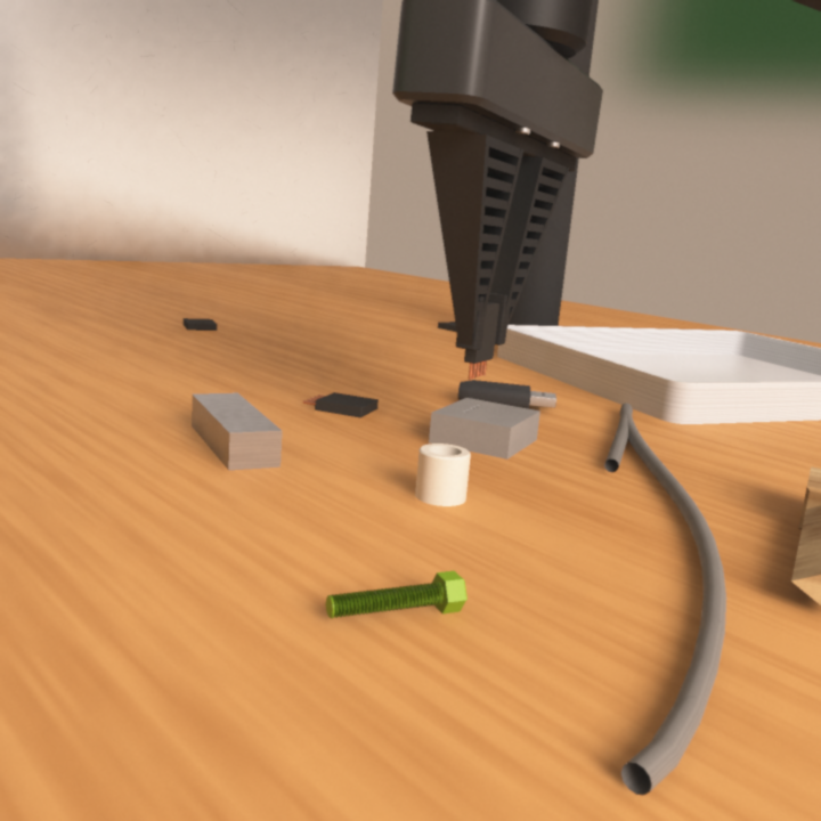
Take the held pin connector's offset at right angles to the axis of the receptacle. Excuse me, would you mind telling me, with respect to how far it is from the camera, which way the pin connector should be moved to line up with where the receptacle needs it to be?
Farther from the camera
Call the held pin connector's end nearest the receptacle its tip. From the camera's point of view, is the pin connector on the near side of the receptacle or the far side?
The near side.
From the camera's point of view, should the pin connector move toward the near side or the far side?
Toward the far side.
